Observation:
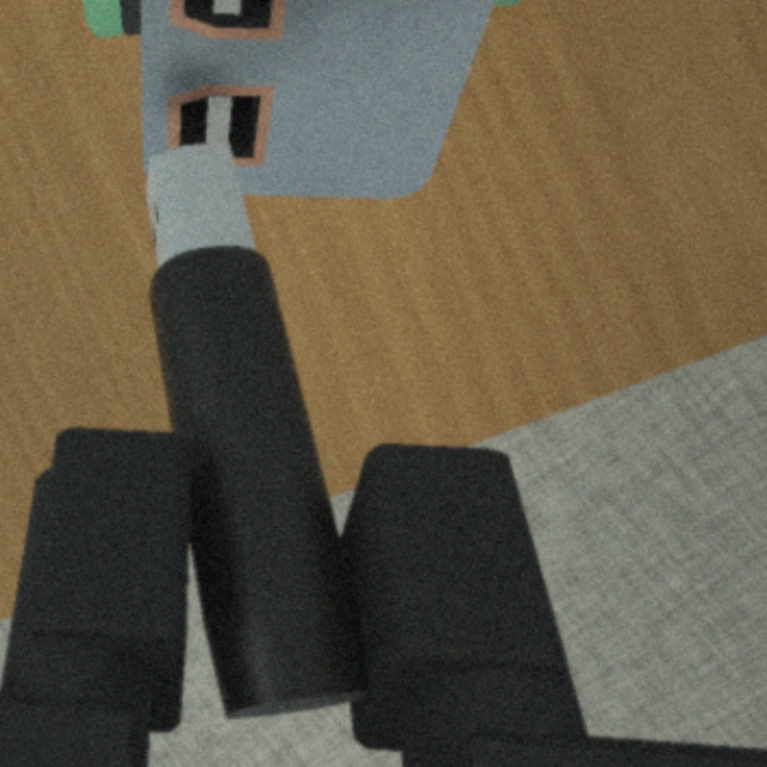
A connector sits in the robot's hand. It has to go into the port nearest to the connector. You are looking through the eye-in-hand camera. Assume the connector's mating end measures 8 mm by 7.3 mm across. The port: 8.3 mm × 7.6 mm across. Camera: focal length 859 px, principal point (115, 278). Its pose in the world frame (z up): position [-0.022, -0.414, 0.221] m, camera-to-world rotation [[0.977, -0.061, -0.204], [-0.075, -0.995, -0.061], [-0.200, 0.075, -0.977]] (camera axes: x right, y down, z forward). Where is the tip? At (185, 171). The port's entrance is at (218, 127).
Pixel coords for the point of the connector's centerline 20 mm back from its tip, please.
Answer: (224, 360)

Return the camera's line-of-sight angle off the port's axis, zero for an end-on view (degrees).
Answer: 43

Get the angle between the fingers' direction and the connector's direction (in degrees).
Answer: 18

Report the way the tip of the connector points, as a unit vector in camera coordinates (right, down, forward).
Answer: [-0.12, -0.84, 0.53]

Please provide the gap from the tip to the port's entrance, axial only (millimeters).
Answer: 6

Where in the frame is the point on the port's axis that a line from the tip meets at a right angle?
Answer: (218, 172)

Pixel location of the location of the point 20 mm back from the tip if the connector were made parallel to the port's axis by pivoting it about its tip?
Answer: (178, 351)

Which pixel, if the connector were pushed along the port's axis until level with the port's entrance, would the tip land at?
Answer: (187, 126)

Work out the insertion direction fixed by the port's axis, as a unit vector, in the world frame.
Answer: [0.00, 0.75, -0.66]

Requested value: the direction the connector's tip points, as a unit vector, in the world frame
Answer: [-0.17, 0.81, -0.55]

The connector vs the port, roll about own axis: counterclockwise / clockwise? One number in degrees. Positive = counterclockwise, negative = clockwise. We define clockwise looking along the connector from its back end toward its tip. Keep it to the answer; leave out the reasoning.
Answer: -3

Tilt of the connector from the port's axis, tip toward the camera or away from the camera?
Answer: Toward

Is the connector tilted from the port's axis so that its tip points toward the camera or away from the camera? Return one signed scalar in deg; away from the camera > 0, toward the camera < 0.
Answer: -6

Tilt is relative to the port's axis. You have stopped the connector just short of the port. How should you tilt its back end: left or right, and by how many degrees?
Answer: Left, 11°
